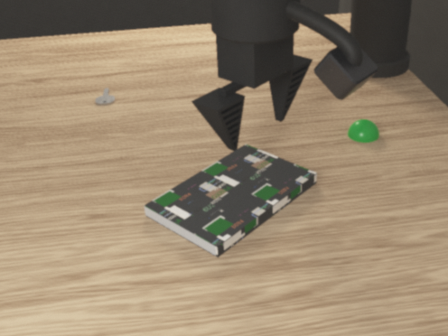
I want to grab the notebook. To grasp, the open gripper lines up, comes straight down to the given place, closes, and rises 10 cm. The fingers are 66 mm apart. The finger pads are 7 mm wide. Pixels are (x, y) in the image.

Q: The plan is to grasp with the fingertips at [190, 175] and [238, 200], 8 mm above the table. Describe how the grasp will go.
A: A finger hits the notebook on the way in.
